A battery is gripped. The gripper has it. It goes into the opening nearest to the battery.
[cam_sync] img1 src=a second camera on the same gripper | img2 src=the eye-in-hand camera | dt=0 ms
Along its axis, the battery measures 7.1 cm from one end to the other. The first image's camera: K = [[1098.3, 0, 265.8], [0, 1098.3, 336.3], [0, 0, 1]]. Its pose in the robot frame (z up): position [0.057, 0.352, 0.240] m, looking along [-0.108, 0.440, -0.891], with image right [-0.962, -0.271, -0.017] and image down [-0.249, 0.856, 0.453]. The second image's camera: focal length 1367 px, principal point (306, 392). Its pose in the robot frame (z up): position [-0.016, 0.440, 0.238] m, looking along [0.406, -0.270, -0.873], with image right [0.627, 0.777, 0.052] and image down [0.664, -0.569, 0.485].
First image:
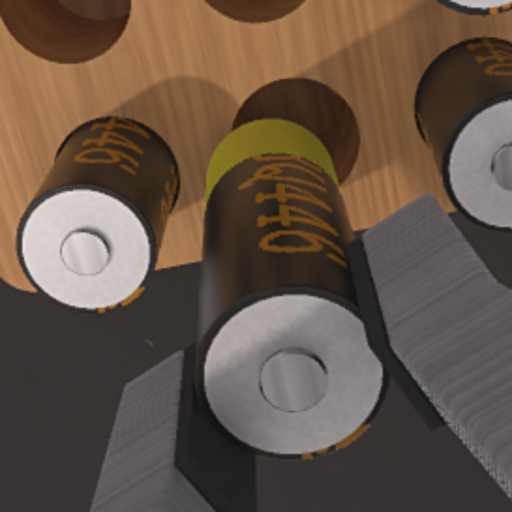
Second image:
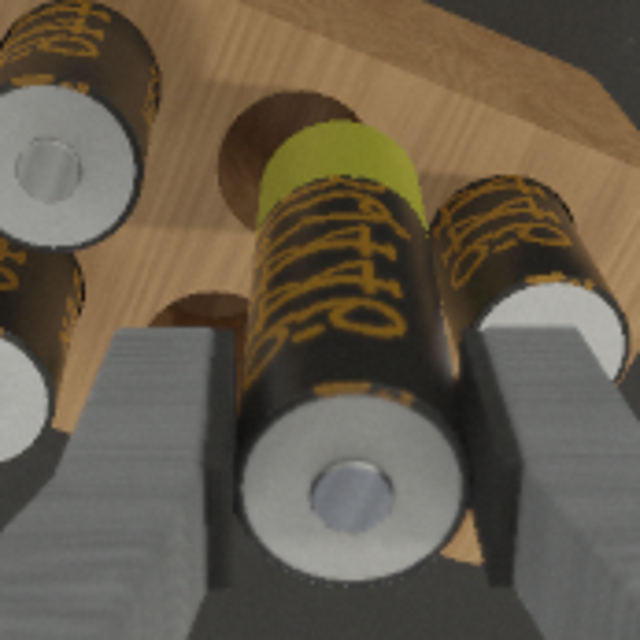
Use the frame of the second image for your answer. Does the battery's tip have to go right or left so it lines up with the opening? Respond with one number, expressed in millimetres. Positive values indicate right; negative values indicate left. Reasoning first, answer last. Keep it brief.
Leading end at (339, 198), opening at (297, 169)
Gap along the axis ≈ 11.7 mm
Pushed straight in, it lands at (333, 167)
Its miss has a component of 36.3 px right
Scale that way ≈ 7.21 px/mm
Offset = 36.3 / 7.21 = 5.0 mm
Answer: -5.0

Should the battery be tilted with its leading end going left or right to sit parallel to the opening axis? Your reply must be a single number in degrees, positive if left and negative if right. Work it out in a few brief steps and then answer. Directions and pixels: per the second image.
Leading end at (339, 198)
50 mm back along its center line: (347, 380)
If it were straight, that would be at (376, 380)
The difference has a component of 28.8 px left
At about 10.07 px/mm, that's 28.8 / 10.07 = 2.9 mm
Its rear end leans asin(2.9 / 50) = 3° that way, so its leading end points right
Answer: 3
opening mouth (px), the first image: (295, 142)
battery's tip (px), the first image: (270, 181)
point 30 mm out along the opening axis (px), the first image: (296, 202)
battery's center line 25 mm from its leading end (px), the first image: (276, 233)
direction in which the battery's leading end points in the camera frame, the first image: [-0.03, -0.42, 0.91]
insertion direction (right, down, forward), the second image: [-0.05, -0.48, 0.87]
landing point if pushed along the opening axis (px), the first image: (271, 159)

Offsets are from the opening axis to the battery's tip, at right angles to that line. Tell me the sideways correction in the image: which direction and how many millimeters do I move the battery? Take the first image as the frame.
Right, 4.0 mm

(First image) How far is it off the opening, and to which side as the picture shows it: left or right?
4.0 mm to the left

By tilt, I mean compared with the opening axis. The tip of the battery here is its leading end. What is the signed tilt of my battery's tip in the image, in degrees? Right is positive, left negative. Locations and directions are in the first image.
-3°

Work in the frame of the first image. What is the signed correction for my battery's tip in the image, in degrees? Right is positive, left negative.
3°
